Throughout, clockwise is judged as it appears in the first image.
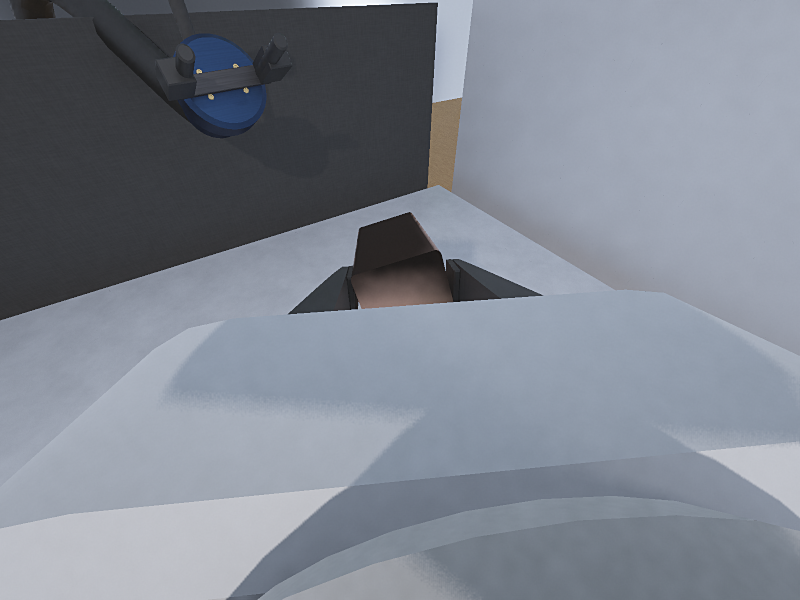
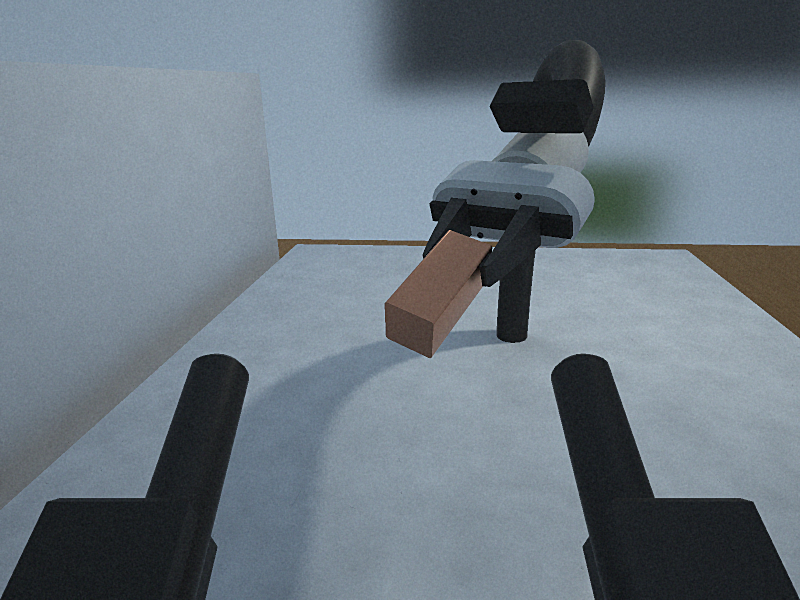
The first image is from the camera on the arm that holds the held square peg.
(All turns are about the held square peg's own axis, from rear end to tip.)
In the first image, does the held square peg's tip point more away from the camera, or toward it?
Away
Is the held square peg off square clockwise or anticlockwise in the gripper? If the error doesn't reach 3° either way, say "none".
Anticlockwise
